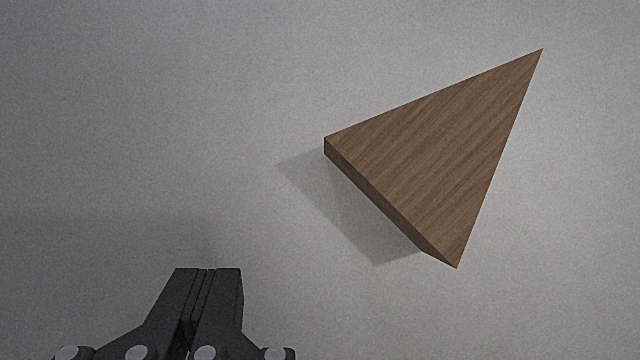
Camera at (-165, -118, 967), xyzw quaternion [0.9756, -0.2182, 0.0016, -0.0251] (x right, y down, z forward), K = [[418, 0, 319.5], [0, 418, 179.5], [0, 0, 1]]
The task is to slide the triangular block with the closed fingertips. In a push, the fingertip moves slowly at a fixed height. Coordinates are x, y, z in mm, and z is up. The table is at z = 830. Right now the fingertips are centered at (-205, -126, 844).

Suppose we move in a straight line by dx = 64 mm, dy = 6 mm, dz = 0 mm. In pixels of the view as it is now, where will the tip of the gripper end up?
(401, 170)

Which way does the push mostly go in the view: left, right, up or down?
right

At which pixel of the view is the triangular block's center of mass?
(423, 157)

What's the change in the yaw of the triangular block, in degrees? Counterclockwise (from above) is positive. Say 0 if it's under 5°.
0
